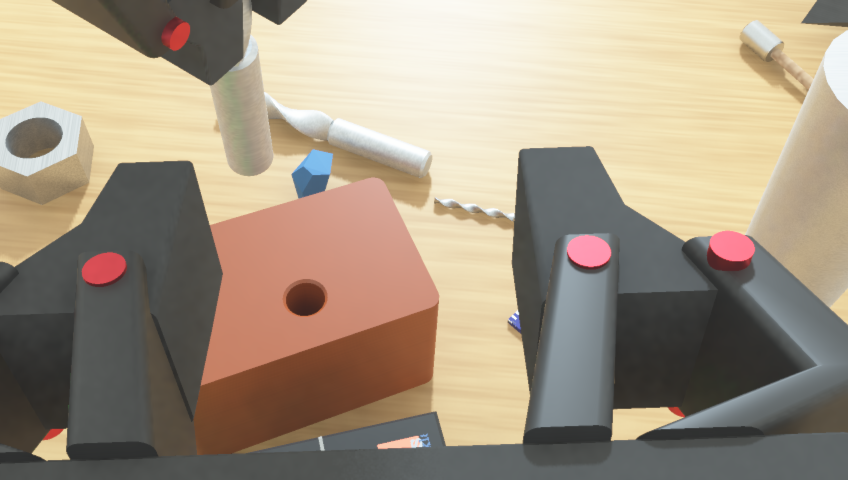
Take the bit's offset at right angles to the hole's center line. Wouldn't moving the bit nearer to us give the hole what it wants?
Yes

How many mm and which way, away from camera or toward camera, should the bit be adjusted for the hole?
6.3 mm toward the camera.

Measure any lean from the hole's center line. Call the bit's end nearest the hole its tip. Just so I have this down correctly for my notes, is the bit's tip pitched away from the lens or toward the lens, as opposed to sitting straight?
Away

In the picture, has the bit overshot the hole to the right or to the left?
It has overshot to the left.
